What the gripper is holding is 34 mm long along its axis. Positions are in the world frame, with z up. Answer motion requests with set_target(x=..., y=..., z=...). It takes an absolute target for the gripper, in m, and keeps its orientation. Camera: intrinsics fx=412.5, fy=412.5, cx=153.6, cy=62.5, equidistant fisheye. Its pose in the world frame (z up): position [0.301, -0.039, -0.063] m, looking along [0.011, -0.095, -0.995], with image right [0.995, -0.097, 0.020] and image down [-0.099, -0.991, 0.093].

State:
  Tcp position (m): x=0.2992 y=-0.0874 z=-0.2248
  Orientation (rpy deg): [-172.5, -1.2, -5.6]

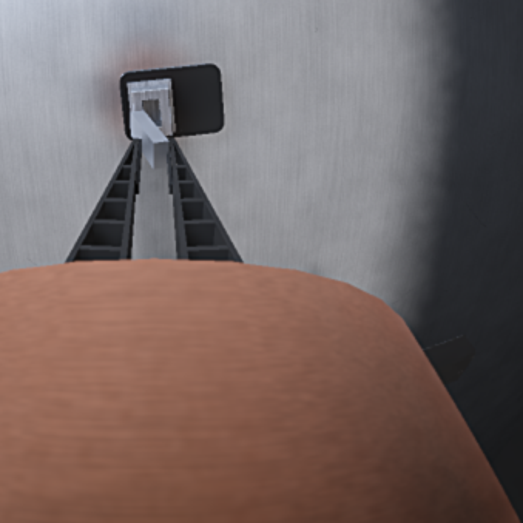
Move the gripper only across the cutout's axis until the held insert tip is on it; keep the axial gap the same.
set_target(x=0.3062, y=-0.0846, z=-0.2248)

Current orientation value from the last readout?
[-172.5, -1.2, -5.6]
